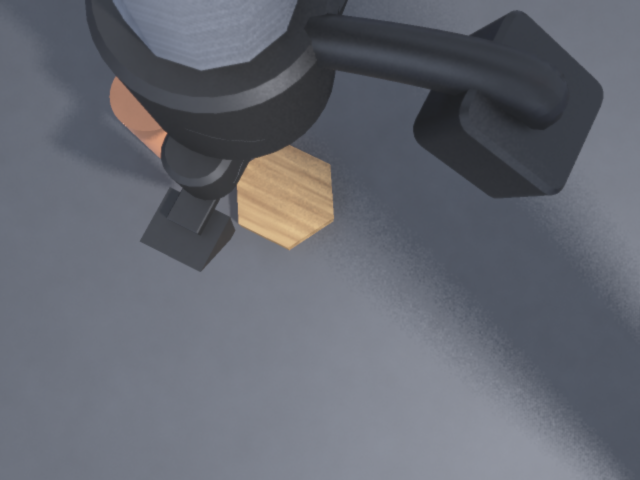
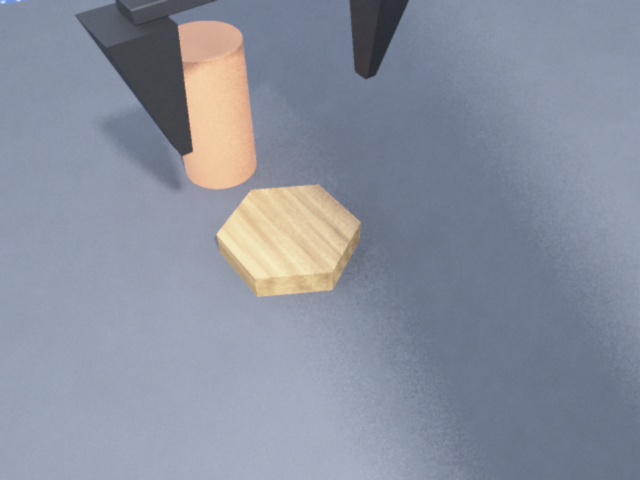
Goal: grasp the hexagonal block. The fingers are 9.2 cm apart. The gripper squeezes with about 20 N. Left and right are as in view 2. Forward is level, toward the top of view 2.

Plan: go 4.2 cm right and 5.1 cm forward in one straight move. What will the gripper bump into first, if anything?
Nothing
